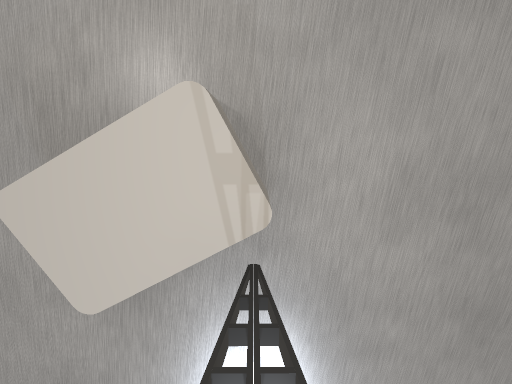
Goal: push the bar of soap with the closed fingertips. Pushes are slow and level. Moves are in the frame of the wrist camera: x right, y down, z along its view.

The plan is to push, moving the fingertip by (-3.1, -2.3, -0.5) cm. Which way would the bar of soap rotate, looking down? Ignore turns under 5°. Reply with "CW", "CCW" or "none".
none
